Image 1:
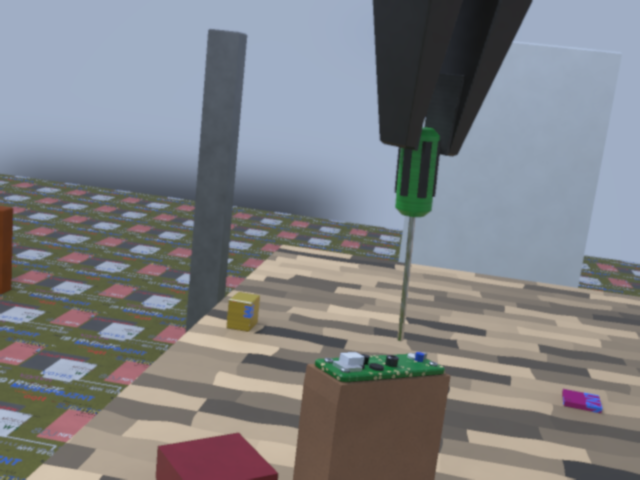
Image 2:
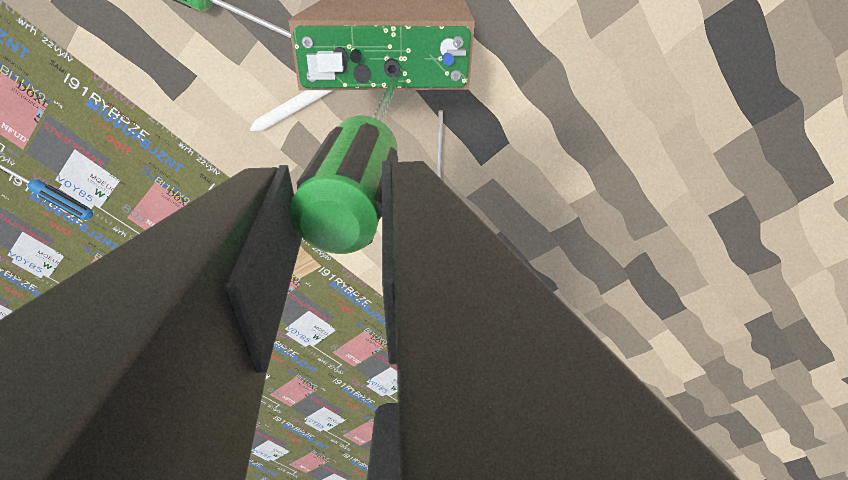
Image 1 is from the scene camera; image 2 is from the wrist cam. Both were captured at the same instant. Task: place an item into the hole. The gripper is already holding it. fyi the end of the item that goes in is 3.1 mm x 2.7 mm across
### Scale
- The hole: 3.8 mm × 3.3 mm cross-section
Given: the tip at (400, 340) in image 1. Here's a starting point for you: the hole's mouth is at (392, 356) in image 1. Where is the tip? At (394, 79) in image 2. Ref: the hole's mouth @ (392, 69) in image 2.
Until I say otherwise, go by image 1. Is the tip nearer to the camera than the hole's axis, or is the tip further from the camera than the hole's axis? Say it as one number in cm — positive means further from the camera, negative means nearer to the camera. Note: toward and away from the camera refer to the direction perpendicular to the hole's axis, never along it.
-0.06
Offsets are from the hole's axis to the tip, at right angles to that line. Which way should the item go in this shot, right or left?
It should go left.
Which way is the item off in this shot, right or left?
It's off to the right.
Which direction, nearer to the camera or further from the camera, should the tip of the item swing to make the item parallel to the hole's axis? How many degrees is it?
Nearer, 6°
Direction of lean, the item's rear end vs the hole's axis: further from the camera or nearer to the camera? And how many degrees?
Nearer, 6°
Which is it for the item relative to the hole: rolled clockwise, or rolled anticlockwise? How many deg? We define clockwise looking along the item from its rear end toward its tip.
Can't tell exactly from this view: probably between 21° clockwise and 10° anticlockwise. I'd look again from closer, or from another side.
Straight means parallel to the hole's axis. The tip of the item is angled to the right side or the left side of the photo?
It is angled to the right side.
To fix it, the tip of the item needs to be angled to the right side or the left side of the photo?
It needs to be angled to the left side.
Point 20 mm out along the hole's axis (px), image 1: (400, 318)
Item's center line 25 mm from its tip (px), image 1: (404, 293)
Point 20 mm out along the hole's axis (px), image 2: (392, 83)
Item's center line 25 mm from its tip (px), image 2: (386, 99)
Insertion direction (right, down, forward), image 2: [-0.07, -0.59, 0.81]
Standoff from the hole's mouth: 0.91 cm
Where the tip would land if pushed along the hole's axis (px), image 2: (394, 73)
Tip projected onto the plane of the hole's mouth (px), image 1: (396, 357)
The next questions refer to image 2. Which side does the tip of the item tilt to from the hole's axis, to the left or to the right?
Right
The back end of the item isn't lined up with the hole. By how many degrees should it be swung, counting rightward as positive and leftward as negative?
+8°
